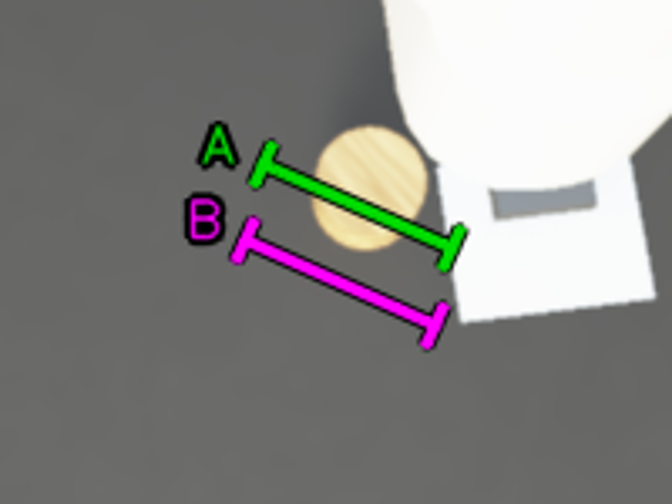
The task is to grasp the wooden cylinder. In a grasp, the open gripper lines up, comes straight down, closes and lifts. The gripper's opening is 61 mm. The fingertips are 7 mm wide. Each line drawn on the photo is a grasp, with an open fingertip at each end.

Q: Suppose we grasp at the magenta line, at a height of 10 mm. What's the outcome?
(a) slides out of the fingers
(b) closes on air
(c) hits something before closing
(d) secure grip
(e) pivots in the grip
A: b
